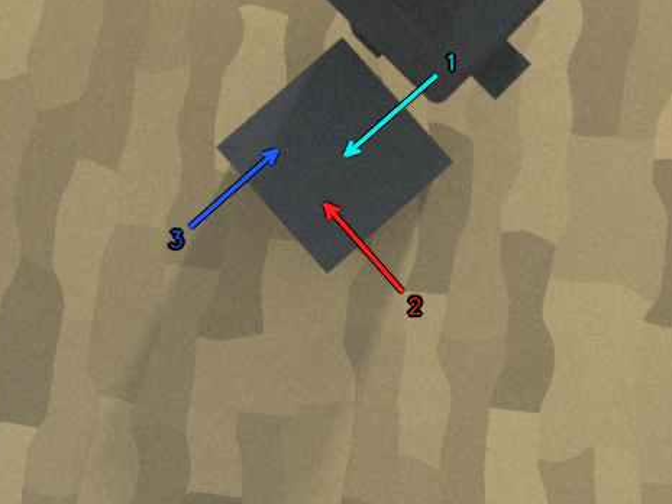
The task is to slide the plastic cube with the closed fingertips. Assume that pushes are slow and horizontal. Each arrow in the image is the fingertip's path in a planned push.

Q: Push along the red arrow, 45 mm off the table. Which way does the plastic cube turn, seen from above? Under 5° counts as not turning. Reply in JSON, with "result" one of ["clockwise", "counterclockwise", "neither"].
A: {"result": "clockwise"}
